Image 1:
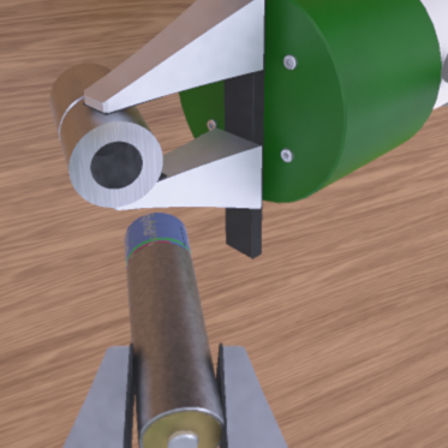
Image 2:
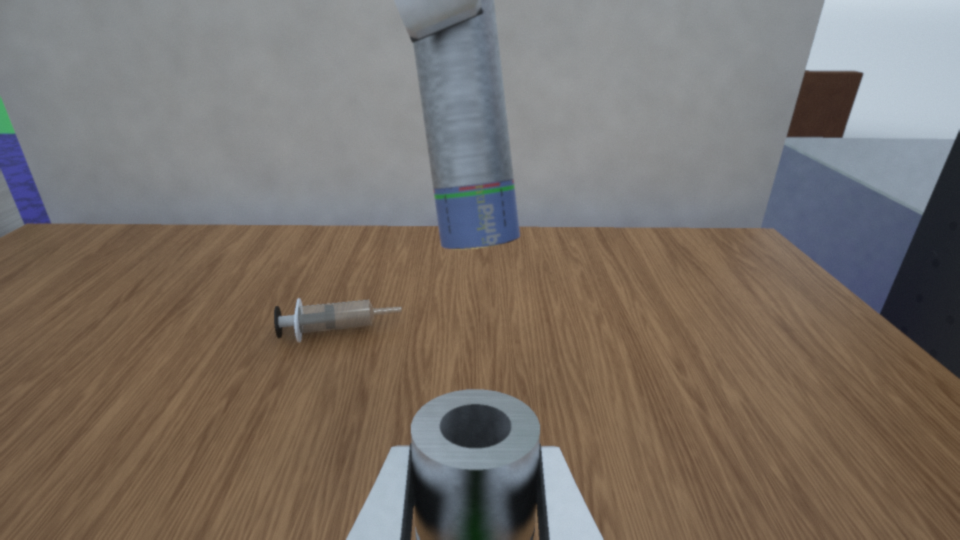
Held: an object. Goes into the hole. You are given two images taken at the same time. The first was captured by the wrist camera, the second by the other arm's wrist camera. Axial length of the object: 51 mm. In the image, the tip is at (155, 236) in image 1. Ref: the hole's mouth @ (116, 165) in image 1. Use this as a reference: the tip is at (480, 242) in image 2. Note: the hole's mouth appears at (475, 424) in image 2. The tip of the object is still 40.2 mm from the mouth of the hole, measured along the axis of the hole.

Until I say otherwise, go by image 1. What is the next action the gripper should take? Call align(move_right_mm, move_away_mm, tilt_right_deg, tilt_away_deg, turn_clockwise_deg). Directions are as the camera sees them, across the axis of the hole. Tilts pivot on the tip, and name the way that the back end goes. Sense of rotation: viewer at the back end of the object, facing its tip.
align(-1.7, 0.3, 11, -4, 0)
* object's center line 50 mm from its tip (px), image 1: (182, 438)
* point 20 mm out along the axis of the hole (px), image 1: (131, 198)
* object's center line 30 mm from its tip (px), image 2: (459, 68)
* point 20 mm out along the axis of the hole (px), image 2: (476, 339)
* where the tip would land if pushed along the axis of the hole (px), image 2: (479, 429)
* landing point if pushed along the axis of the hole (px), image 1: (121, 162)
